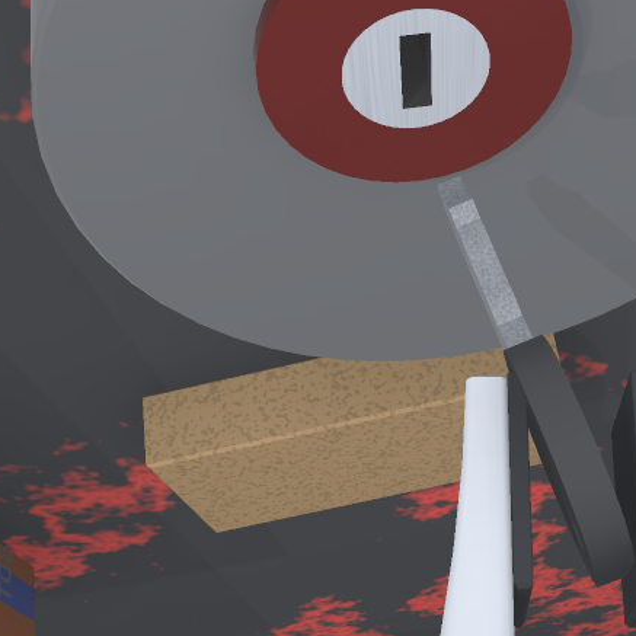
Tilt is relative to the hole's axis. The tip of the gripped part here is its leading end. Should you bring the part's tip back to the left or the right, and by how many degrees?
The right, 9.6°

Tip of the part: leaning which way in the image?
Left

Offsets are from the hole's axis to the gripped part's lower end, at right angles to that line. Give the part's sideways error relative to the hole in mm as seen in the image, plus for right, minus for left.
+1.0 mm

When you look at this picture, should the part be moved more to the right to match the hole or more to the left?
left

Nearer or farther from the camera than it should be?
farther

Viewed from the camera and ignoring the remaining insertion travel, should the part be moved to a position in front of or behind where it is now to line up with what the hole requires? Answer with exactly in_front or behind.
in_front

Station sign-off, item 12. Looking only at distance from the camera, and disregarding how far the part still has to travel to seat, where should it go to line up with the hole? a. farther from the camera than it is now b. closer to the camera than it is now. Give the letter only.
b

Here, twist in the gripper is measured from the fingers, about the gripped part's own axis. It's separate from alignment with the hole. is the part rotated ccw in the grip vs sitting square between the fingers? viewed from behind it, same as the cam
yes

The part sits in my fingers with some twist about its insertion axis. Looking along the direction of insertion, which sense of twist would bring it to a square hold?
Clockwise

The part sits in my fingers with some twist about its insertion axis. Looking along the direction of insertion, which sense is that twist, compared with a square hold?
Counterclockwise

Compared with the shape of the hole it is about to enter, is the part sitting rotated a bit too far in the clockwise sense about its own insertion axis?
No

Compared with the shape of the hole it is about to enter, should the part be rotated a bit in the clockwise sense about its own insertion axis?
Yes
